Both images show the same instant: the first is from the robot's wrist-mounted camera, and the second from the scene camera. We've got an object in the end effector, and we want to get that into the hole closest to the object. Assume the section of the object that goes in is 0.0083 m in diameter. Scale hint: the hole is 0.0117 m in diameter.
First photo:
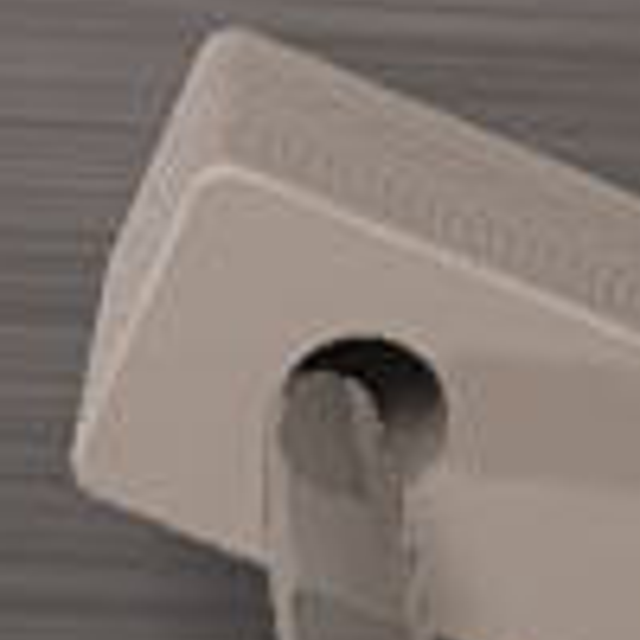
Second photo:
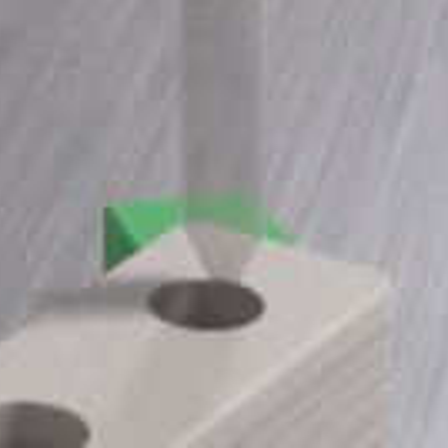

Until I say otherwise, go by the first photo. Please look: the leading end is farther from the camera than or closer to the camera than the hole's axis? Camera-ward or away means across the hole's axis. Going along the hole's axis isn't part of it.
Closer
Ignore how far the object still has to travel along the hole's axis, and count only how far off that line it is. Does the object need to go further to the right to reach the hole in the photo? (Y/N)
Y
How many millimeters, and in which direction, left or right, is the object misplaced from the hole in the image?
3.2 mm, left
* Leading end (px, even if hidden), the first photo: (313, 399)
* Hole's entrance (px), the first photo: (362, 418)
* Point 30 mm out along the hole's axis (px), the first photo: (376, 574)
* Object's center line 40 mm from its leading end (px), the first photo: (350, 613)
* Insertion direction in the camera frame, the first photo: [-0.03, -0.20, 0.98]
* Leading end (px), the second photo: (224, 289)
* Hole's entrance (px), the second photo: (206, 304)
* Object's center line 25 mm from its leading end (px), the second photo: (222, 61)
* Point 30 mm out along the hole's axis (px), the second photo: (204, 23)
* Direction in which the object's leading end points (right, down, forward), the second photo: [0.06, 0.96, 0.29]
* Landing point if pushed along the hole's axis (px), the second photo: (224, 291)
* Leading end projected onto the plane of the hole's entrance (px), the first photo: (313, 398)
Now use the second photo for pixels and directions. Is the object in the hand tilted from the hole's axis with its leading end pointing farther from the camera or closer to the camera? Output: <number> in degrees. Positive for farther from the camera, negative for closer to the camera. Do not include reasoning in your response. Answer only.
2
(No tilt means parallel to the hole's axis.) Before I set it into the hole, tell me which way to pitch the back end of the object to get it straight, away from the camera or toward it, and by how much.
Away from the camera by 2°
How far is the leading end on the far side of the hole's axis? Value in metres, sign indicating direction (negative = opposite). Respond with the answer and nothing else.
0.0031
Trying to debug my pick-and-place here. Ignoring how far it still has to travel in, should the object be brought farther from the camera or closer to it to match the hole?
Closer
